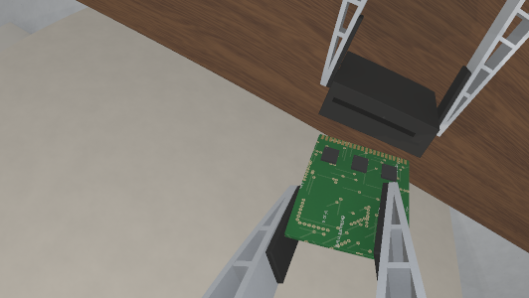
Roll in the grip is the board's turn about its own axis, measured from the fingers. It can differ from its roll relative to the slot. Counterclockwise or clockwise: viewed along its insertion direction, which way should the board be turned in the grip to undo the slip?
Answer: It should be turned counterclockwise in the grip.
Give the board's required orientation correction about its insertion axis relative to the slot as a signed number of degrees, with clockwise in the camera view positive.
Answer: 7°
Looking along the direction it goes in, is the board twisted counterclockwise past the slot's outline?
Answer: Yes.
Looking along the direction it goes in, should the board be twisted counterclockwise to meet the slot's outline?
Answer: No.
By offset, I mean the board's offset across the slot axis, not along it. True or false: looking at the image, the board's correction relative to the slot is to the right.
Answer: True
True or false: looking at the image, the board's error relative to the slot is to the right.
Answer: False
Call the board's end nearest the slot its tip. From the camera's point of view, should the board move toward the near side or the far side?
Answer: Toward the near side.
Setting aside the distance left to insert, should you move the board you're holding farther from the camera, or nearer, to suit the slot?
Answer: Nearer
